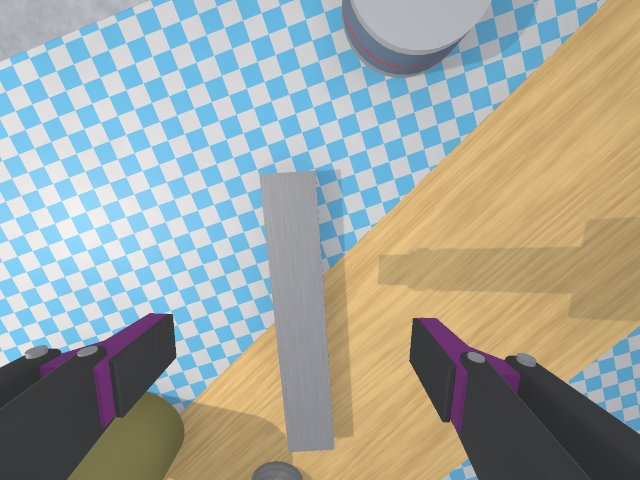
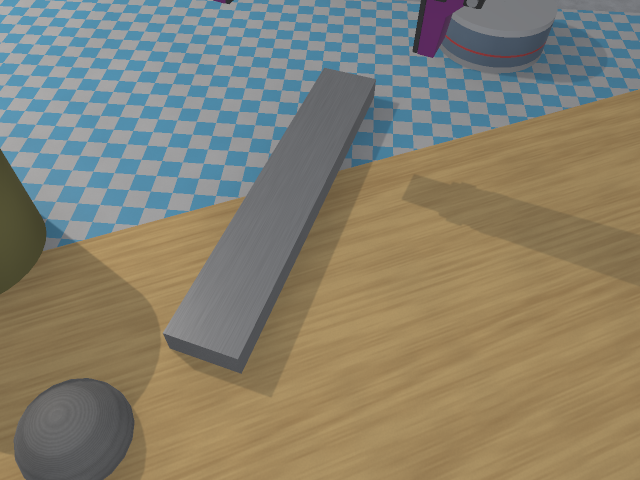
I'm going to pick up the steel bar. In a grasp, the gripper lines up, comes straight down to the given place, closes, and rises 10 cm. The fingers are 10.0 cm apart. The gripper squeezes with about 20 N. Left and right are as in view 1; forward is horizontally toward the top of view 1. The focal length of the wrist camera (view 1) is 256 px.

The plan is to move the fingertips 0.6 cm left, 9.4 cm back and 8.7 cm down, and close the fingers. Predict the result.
It swings in the fingers, since they grip too far from its center of mass.
